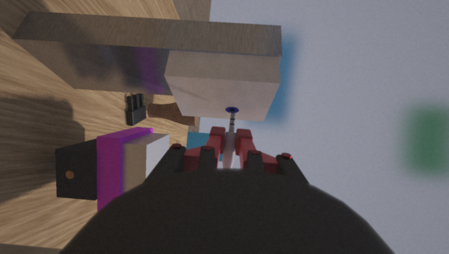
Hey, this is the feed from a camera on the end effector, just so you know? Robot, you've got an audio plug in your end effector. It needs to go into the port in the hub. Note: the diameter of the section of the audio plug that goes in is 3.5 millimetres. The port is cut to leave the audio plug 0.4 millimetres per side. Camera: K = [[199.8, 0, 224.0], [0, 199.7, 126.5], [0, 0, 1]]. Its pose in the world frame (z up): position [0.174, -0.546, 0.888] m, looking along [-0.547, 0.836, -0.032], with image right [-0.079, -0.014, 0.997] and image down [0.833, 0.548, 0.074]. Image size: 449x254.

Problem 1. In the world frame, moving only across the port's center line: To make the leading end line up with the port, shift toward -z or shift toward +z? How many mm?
1.0 mm -z

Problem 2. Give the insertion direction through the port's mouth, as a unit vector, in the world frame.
[-0.98, -0.19, 0.00]

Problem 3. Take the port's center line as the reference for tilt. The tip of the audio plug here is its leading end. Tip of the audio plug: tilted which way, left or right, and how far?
2° to the right

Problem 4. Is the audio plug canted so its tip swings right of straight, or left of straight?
Right

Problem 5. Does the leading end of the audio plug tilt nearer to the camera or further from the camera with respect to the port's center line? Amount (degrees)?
8° nearer

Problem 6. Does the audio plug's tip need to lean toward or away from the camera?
It needs to lean away from the camera.
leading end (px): (233, 113)
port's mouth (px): (232, 110)
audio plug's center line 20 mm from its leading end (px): (230, 141)
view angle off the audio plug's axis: 71°
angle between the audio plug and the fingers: 59°
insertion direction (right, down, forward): [0.08, -0.92, 0.38]
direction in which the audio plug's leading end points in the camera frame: [0.12, -0.96, 0.25]
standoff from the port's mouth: 2.2 mm
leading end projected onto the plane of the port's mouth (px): (233, 110)
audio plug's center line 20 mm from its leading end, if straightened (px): (231, 140)
